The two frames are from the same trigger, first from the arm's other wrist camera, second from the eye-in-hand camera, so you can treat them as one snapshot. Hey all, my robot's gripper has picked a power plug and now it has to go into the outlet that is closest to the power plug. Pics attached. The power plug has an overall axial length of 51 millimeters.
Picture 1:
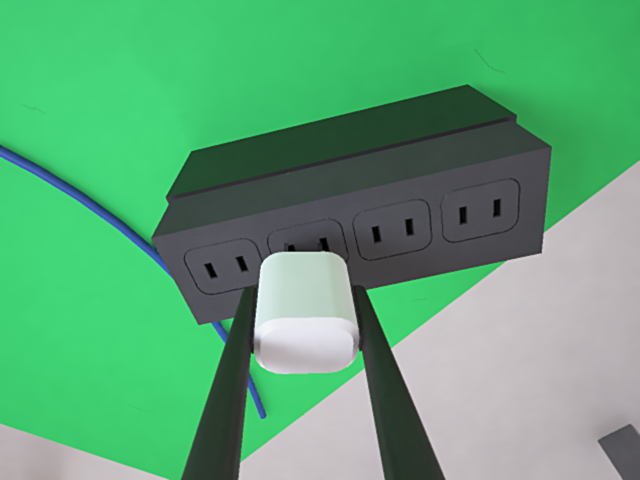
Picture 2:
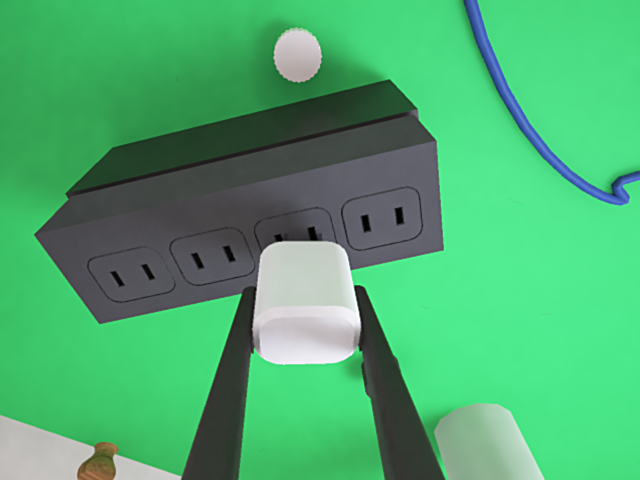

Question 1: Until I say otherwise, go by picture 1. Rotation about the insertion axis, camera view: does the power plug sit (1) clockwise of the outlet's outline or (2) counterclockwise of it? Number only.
1

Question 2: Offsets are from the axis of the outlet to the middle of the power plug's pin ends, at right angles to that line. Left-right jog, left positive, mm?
-2 mm

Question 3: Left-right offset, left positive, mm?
2 mm

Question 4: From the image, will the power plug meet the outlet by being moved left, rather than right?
No
